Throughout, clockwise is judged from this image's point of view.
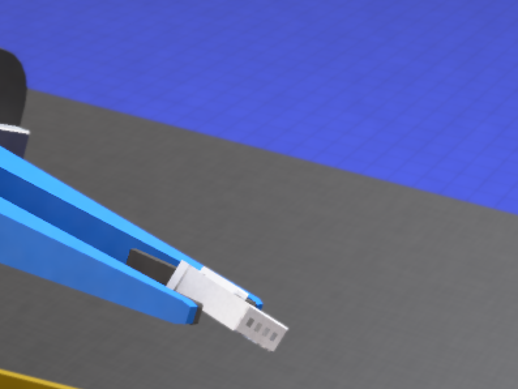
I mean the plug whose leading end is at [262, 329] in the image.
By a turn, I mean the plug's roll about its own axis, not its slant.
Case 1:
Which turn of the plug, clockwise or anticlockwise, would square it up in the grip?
Anticlockwise

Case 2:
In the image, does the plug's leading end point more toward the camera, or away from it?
Toward
